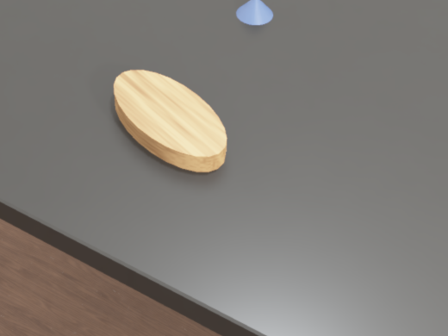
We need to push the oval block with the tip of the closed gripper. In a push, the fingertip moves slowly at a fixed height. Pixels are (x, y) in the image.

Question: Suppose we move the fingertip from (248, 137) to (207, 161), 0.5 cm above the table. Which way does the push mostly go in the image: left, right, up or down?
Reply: left

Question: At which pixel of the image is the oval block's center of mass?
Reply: (168, 118)

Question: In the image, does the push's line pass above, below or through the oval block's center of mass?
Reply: Below it

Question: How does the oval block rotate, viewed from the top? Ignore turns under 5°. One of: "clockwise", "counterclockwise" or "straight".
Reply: clockwise
